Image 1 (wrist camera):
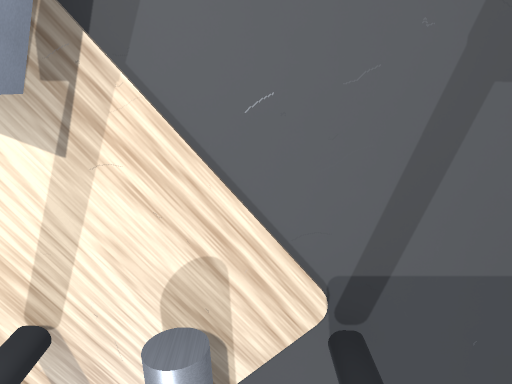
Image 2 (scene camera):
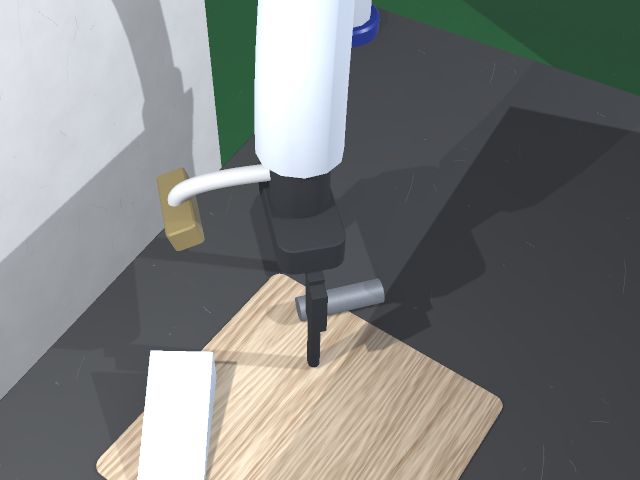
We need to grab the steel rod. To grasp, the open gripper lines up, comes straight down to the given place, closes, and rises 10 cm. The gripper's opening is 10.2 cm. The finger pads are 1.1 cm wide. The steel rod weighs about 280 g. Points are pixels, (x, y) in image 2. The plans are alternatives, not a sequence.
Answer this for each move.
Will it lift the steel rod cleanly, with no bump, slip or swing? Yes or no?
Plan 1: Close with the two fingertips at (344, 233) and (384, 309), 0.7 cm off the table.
Yes
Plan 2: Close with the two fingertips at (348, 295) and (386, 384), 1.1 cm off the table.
No
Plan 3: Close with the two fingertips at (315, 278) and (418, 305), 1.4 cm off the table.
No
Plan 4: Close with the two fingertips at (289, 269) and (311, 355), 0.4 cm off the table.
Yes
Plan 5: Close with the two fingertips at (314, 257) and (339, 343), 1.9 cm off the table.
No
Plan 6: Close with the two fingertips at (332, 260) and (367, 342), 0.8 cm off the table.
Yes
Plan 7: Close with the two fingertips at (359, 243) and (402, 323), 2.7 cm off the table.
No
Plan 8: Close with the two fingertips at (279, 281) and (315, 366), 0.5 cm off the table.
No
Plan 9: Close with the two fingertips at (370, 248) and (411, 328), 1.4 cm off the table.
No
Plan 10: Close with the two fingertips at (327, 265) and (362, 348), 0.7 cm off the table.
Yes
